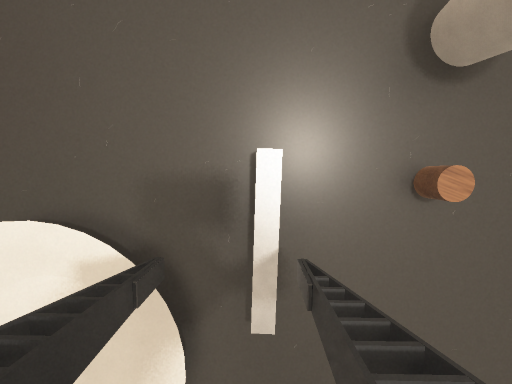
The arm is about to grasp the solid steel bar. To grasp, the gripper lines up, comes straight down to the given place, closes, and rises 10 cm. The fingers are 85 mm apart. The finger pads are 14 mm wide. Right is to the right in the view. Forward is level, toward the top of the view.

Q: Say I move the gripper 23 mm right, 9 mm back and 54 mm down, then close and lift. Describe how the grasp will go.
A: It's held firmly, and lifts cleanly.

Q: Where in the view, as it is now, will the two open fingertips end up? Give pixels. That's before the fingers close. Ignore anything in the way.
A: [215, 252] and [312, 253]

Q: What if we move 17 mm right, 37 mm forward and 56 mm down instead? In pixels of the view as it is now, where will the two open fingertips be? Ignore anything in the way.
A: [208, 199] and [306, 200]

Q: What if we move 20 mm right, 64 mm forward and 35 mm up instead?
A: [173, 166] and [354, 167]

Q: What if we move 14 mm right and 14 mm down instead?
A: [192, 259] and [313, 261]
